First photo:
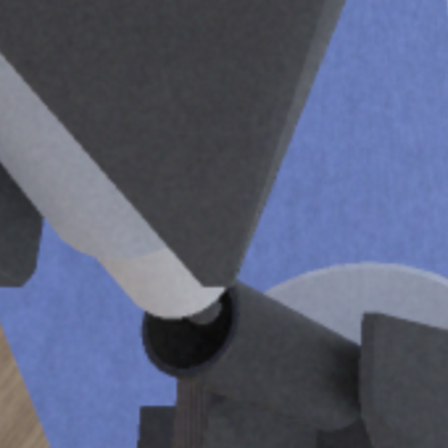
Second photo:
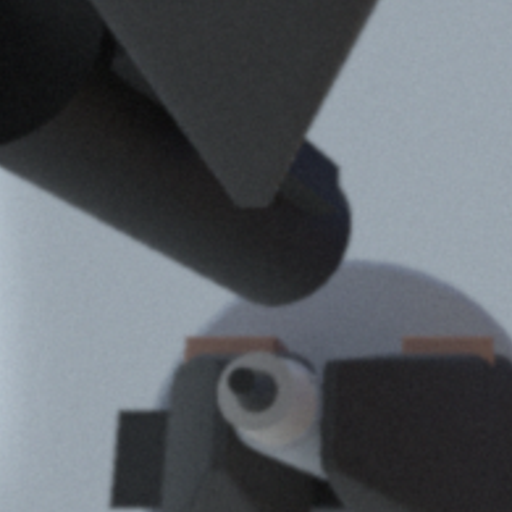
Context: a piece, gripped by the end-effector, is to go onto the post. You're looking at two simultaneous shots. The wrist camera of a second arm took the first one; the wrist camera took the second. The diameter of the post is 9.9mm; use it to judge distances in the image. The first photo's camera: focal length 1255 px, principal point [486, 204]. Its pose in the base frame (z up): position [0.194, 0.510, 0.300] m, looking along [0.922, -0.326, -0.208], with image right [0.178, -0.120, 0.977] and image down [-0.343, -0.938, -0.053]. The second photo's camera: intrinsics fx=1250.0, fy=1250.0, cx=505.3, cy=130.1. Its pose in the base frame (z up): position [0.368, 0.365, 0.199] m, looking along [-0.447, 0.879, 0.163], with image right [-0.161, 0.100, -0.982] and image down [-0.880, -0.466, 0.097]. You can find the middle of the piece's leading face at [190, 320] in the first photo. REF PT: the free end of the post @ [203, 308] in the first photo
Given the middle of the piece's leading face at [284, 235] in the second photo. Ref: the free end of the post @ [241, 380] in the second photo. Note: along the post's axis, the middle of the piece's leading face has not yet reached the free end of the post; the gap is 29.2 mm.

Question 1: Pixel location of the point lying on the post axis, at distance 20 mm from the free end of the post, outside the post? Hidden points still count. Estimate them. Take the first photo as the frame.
[242, 374]
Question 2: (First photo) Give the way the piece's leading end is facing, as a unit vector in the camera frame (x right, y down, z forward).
[-0.32, -0.32, -0.89]
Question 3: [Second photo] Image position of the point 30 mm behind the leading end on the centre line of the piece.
[83, 98]
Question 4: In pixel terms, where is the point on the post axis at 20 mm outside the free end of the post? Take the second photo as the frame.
[203, 354]
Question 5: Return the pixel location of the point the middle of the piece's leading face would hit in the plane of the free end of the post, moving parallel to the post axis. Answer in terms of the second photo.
[322, 296]
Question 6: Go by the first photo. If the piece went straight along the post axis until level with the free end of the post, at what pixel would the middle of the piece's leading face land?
[121, 214]
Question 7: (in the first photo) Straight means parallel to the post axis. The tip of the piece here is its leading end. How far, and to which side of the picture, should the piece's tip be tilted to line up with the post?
19° to the right
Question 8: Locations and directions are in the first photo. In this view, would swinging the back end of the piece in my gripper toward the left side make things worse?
No
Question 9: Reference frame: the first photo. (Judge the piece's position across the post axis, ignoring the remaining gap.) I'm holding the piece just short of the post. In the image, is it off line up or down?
up
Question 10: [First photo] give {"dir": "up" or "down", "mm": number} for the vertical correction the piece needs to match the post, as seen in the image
{"dir": "down", "mm": 9.1}
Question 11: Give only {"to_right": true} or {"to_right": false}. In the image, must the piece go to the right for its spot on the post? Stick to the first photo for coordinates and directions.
{"to_right": true}
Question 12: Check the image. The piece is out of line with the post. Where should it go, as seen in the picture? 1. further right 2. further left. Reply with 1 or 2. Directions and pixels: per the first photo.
1
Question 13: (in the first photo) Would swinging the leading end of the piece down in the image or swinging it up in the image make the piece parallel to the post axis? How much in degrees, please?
up, 5 deg
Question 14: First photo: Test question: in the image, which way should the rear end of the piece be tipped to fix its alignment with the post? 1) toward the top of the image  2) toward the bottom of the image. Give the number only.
2
